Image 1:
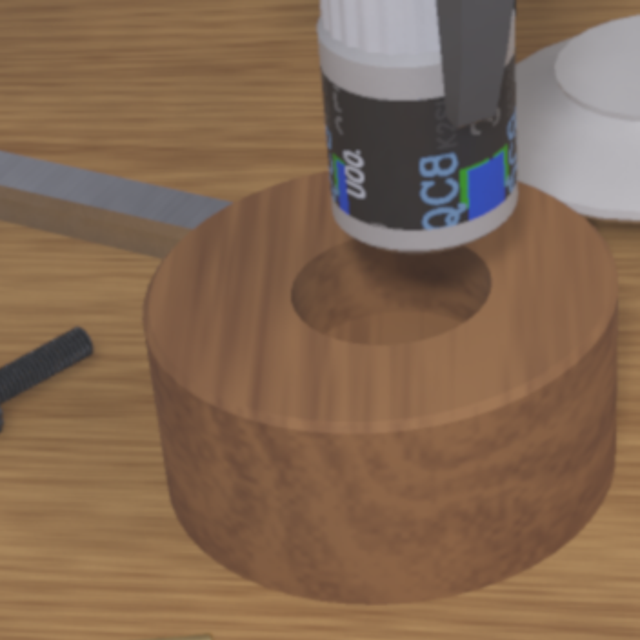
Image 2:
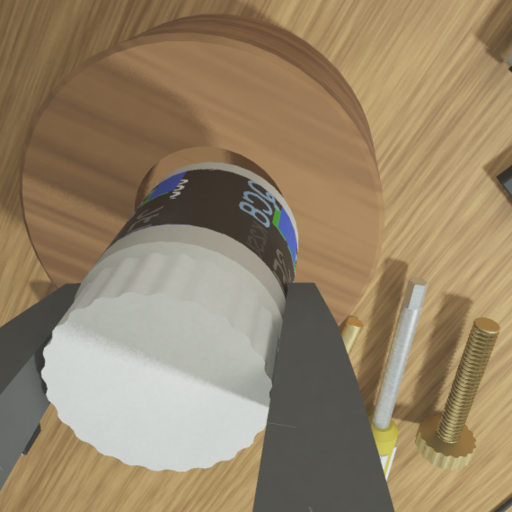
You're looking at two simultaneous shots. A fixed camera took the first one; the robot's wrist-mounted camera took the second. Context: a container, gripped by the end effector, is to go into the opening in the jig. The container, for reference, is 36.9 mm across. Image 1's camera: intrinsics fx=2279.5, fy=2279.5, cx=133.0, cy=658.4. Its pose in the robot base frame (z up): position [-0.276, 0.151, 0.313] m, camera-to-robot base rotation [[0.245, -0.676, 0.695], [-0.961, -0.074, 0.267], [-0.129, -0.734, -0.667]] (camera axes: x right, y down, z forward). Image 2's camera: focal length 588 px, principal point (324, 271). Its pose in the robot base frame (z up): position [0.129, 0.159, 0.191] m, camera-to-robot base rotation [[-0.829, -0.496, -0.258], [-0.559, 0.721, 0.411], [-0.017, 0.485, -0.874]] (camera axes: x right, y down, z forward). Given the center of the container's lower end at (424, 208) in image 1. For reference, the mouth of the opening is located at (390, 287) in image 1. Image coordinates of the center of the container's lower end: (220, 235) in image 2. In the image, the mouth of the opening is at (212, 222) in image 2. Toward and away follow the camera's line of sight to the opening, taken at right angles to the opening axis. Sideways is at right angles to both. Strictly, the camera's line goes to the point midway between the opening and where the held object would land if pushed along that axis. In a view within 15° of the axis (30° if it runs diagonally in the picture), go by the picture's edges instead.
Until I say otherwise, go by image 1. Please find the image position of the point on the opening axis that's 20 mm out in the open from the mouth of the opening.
(385, 203)
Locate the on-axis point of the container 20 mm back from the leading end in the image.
(420, 119)
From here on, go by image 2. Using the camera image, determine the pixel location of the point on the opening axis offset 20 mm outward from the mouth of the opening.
(196, 256)
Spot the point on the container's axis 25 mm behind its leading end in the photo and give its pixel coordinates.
(198, 289)
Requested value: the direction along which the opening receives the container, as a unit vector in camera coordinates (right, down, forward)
[0.02, -0.48, 0.87]
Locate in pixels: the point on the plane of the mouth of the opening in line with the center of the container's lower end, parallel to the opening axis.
(233, 202)
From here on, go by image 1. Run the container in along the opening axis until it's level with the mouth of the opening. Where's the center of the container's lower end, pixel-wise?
(429, 293)
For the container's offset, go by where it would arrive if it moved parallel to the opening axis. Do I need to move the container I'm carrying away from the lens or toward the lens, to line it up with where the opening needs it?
I need to move it away from the lens.
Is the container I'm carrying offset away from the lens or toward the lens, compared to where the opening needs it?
It's offset toward the lens.
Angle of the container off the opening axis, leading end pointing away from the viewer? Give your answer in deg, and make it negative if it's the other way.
0
